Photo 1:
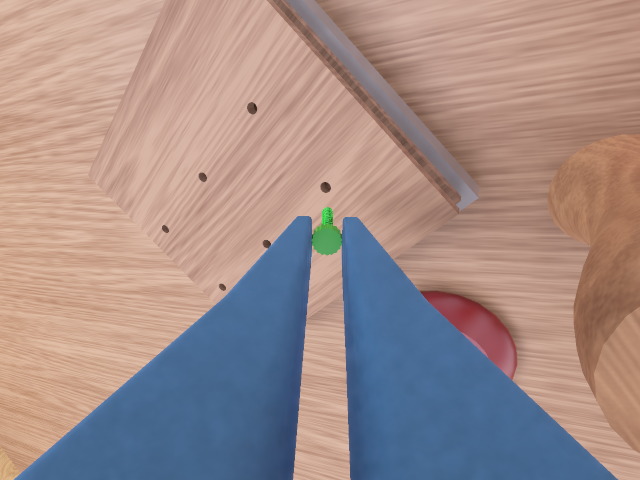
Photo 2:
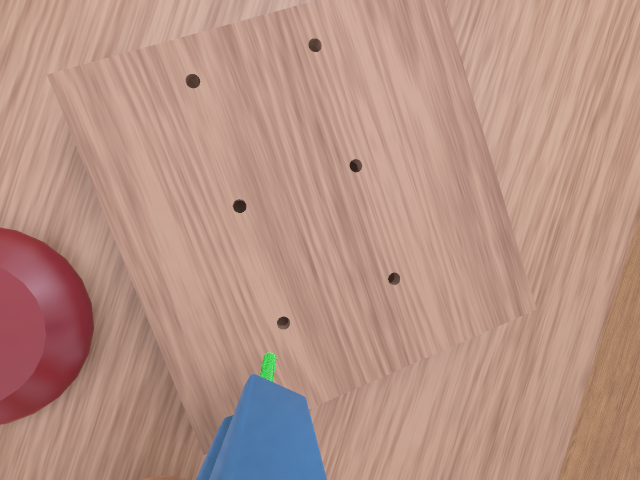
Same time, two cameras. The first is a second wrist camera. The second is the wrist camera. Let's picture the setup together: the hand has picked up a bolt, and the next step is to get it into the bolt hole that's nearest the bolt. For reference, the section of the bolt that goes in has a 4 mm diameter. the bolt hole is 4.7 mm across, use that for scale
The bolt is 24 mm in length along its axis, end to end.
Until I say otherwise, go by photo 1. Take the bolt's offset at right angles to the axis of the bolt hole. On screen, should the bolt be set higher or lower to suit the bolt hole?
higher
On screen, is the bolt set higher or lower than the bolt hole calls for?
lower
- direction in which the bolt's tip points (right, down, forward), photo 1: [0.04, -0.47, 0.88]
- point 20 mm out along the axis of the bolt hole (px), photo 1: (306, 204)
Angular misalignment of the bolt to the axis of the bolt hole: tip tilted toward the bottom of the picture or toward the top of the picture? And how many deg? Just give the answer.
0°
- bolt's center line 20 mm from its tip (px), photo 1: (327, 236)
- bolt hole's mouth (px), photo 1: (325, 187)
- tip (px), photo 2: (270, 357)
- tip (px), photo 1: (327, 211)
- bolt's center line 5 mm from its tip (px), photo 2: (268, 368)
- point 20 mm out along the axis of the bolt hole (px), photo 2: (289, 339)
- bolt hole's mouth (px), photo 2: (283, 323)
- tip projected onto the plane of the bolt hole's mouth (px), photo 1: (343, 195)
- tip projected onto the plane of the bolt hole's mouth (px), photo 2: (267, 339)
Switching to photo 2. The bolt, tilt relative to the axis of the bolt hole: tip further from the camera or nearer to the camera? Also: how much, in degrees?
nearer, 15°
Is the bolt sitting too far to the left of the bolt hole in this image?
Yes
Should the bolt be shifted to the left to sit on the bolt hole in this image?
No
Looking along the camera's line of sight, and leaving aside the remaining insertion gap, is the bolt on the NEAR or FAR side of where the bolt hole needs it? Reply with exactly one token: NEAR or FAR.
FAR
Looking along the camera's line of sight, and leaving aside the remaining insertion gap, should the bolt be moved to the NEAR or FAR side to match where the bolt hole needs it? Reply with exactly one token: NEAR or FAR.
NEAR
